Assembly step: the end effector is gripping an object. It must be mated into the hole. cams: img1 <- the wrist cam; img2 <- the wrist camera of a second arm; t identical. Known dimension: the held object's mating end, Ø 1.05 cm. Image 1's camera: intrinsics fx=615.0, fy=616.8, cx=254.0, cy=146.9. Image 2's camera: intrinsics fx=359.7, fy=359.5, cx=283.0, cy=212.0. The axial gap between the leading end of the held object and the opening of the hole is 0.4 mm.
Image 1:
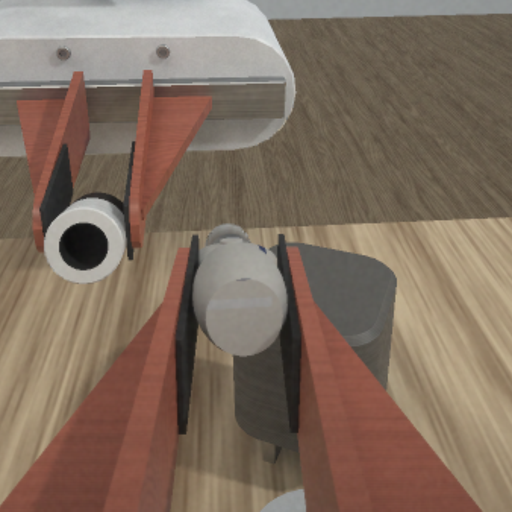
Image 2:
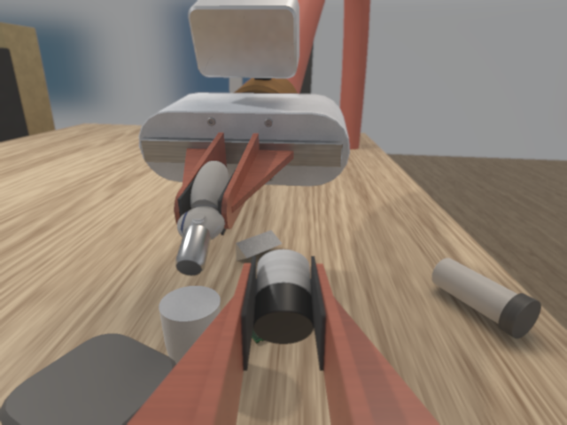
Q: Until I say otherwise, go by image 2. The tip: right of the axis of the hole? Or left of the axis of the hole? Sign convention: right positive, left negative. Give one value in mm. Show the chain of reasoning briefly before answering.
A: Tip at (188, 268), hole at (283, 266)
Gap along the axis ≈ 0.4 mm
Pushed straight in, it lands at (188, 269)
Its miss has a component of 93.6 px left
Scale that way ≈ 2.91 px/mm
Offset = 93.6 / 2.91 = 32.2 mm
So: -32.2
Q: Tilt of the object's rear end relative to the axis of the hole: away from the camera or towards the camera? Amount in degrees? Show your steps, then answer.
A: Tip at (188, 268)
50 mm back along its center line: (213, 179)
If it were straight, that would be at (211, 184)
The difference has a component of 4.9 px towards the camera
At about 1.79 px/mm, that's 4.9 / 1.79 = 2.7 mm
Its rear end leans asin(2.7 / 50) = 3° that way, so its tip points away from the camera
So: 3 degrees towards
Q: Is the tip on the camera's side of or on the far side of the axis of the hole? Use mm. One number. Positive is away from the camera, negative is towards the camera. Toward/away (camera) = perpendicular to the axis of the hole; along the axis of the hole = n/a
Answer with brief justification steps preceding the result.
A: Image 2: tip at (188, 268), hole at (283, 266)
Image 1: tip at (227, 245), hole at (83, 246)
Let g be the gap along the axis, d the offset away from image 2's camera, and s the offset to the right in image 2
s ≈ -32.2 mm
In image 2 it looks -0.5 mm out along the axis: 0.75 g - 0.65 d - 0.11 s = -0.5
In image 1 it looks -17.7 mm out along the axis: 0.27 g + 0.67 d + 0.69 s = -17.7
Solving: g = 0.3 mm, d = 6.6 mm
So: +6.6
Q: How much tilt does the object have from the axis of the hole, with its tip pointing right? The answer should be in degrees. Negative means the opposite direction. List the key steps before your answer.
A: Tip at (188, 268)
50 mm back along its center line: (213, 179)
If it were straight, that would be at (211, 184)
The difference has a component of 1.9 px right
At about 2.25 px/mm, that's 1.9 / 2.25 = 0.8 mm
Its rear end leans asin(0.8 / 50) = 1° that way, so its tip points left
So: -1
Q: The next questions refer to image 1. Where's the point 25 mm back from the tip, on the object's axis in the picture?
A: (233, 268)
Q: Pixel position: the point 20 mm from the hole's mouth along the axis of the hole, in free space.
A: (67, 270)
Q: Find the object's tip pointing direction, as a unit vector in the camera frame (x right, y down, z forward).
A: [-0.09, -0.02, 1.00]
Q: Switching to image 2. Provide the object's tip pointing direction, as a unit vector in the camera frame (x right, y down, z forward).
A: [-0.03, 0.68, -0.73]
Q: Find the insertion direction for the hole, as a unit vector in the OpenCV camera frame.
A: [0.00, 0.64, -0.76]
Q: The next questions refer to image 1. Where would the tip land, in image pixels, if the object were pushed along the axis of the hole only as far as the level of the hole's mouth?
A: (227, 244)
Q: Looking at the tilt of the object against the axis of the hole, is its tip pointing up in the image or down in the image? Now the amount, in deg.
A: 3 degrees down
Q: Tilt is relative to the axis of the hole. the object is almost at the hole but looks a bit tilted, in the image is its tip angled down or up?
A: its tip is angled down.
